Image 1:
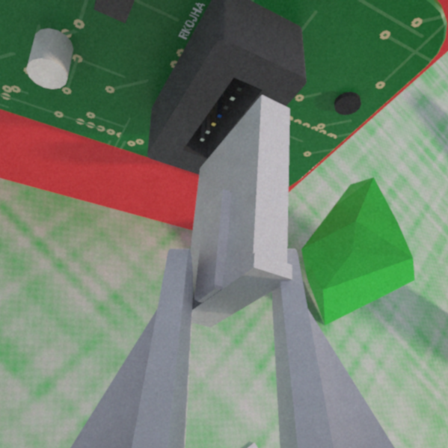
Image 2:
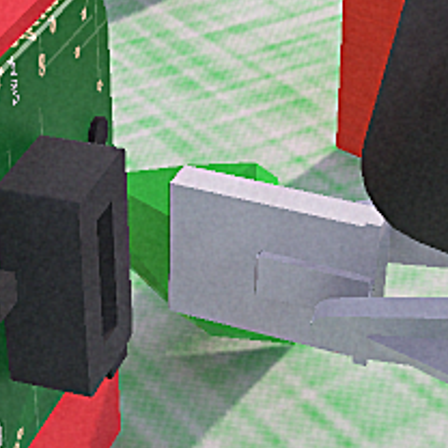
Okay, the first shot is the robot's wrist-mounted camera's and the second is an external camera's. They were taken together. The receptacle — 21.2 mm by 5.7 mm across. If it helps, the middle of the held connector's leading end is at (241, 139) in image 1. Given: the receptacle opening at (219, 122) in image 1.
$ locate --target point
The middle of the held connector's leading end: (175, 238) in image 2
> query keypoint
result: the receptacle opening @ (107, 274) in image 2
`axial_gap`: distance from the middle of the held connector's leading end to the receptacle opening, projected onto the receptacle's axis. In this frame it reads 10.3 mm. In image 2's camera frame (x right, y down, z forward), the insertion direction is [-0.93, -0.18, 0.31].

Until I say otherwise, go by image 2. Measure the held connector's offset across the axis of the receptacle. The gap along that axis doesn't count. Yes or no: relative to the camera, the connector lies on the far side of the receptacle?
No

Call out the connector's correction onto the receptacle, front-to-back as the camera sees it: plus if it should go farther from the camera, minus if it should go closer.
+4.9 mm

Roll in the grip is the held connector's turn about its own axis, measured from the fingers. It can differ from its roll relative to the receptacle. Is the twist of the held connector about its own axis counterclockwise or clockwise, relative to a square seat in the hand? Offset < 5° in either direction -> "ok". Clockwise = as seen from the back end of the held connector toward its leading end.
clockwise

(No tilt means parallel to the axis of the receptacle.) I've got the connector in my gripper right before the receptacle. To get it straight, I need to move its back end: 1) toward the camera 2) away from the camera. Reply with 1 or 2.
2

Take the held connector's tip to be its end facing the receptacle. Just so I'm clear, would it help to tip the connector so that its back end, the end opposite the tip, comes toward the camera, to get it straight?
No

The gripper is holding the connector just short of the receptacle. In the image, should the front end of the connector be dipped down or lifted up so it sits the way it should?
down

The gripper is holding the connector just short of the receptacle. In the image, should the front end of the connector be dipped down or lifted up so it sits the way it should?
down
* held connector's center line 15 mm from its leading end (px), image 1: (235, 216)
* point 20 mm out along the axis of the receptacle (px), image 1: (218, 213)
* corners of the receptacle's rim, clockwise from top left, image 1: (233, 77), (262, 89), (207, 158), (182, 150)
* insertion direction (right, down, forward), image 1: [0.00, -0.90, 0.44]
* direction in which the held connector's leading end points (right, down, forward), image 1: [0.06, -0.89, 0.45]
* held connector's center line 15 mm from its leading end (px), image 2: (279, 263)
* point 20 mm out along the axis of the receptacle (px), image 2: (242, 300)
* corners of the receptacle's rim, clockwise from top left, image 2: (111, 200), (117, 324), (103, 346), (96, 221)
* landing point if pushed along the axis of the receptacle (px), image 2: (104, 226)
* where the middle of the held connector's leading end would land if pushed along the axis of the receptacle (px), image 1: (240, 92)

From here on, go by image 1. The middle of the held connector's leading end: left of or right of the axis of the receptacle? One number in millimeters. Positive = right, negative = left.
+3.8

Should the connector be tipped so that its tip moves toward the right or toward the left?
Its tip should move toward the left.
